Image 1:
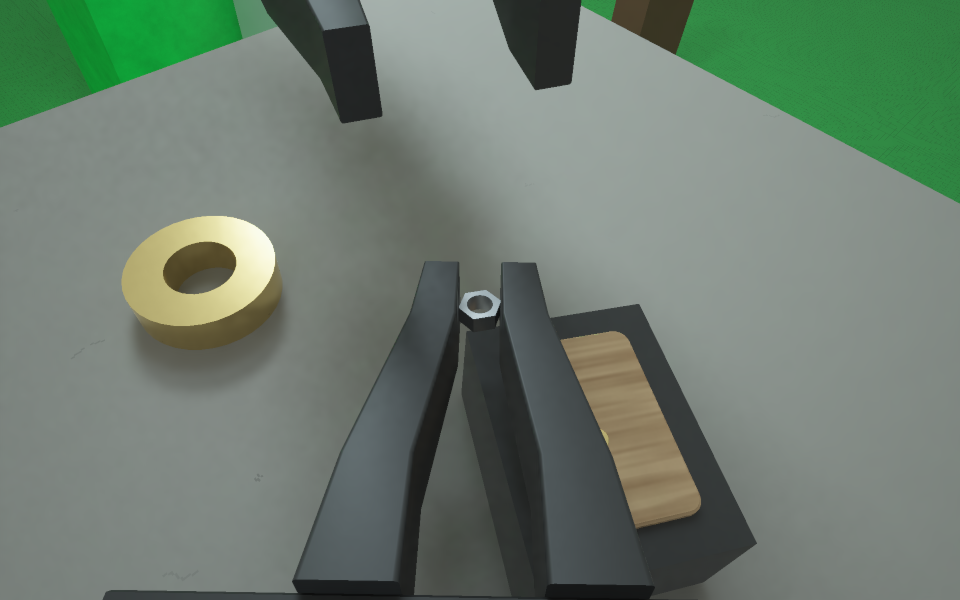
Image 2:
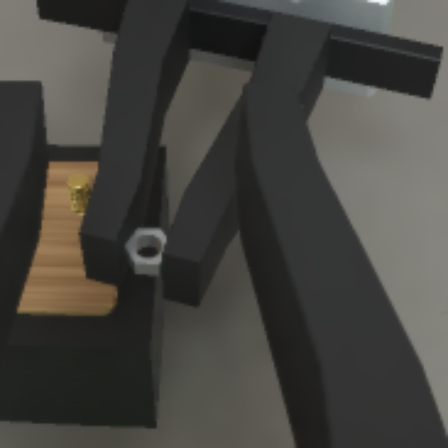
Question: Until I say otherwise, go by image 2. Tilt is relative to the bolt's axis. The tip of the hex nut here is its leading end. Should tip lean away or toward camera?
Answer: toward
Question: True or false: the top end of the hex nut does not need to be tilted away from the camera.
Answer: False
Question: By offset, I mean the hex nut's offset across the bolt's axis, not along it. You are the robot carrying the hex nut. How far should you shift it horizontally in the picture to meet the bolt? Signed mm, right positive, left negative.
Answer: -15.6 mm
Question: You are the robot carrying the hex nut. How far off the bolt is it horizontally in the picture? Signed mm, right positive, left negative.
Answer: +15.6 mm
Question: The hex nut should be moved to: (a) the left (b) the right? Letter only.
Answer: a
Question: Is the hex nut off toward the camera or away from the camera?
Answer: toward the camera
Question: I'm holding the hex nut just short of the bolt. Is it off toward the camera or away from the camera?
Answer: It's off toward the camera.
